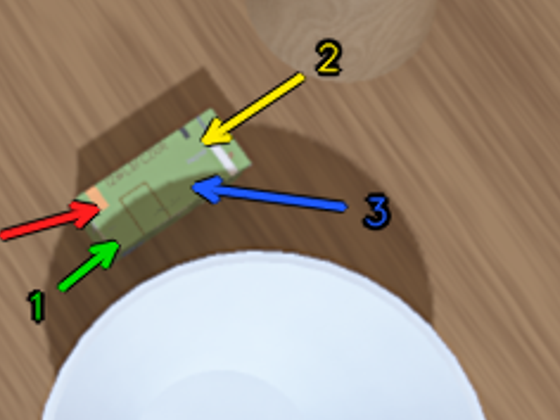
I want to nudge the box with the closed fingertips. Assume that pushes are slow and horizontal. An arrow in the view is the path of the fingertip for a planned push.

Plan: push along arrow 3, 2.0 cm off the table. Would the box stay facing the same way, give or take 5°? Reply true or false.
false
